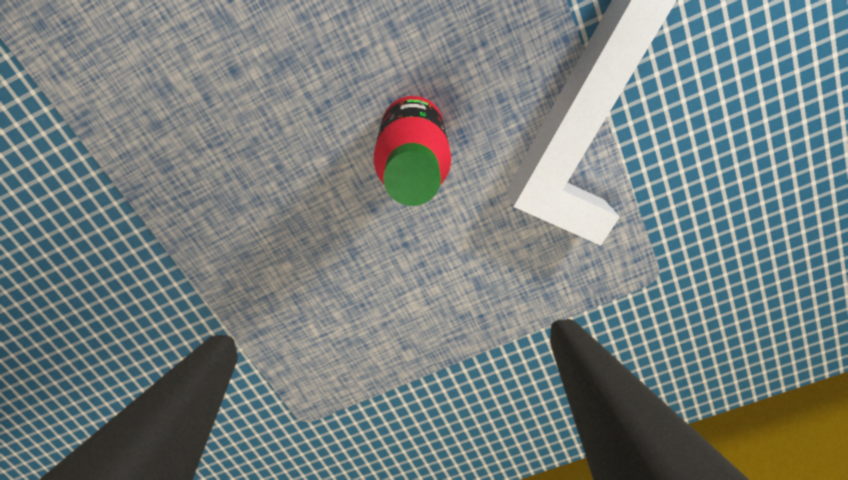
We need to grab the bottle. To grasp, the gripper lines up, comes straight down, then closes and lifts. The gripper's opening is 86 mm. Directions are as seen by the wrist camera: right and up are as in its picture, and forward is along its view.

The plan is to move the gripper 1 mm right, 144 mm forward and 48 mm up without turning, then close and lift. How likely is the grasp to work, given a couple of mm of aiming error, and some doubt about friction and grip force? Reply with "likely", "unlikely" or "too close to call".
unlikely

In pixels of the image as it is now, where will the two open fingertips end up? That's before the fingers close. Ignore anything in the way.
[330, 206] and [488, 198]
